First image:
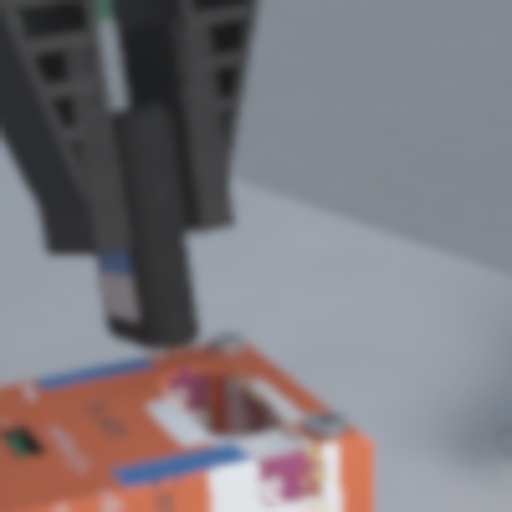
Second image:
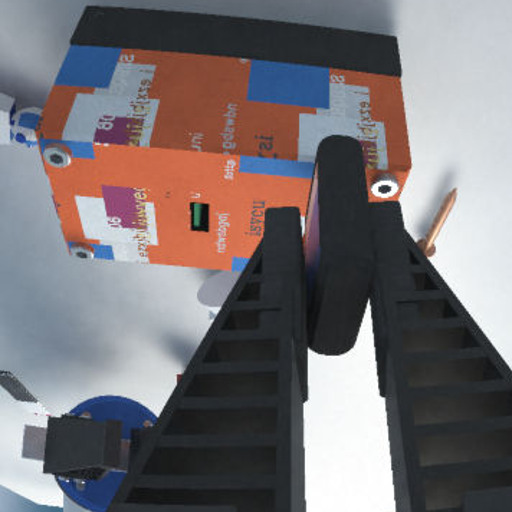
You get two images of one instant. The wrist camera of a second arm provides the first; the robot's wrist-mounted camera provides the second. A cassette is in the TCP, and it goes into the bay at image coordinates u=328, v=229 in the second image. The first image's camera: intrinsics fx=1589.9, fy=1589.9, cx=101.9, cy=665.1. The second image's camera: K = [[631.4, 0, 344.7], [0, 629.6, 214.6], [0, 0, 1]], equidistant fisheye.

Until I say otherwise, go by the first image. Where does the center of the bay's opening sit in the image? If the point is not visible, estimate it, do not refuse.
(217, 400)
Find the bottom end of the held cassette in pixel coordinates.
(153, 340)
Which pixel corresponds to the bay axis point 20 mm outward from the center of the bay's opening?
(210, 281)
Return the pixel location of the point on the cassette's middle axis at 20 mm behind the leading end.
(135, 223)
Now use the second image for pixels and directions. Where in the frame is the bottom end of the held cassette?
(332, 183)
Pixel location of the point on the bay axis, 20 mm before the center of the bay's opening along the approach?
(329, 295)
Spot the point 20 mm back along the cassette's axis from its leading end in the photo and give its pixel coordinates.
(335, 245)
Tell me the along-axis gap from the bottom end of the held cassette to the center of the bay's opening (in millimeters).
3.7
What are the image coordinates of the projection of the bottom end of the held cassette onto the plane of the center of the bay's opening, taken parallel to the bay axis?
(331, 171)
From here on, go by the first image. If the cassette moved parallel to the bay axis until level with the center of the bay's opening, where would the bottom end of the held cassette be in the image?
(154, 360)
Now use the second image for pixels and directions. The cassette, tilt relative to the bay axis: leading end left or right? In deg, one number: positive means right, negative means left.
-1
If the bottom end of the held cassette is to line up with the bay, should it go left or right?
Left
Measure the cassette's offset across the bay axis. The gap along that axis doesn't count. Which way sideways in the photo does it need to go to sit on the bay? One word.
left
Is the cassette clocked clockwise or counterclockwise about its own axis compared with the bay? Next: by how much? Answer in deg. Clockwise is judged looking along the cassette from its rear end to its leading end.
0 degrees
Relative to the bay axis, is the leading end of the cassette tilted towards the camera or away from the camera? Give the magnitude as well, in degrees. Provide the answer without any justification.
12 degrees away
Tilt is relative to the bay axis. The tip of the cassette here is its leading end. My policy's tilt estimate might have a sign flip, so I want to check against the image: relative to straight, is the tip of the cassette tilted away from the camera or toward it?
The tip is tilted away from the camera.
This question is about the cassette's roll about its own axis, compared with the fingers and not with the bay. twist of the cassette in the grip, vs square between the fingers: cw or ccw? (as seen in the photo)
cw
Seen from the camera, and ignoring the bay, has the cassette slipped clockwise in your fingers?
Yes
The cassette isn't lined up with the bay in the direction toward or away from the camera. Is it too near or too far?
Too near
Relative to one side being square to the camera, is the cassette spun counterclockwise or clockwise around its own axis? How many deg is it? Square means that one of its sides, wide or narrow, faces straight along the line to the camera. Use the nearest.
12 degrees clockwise
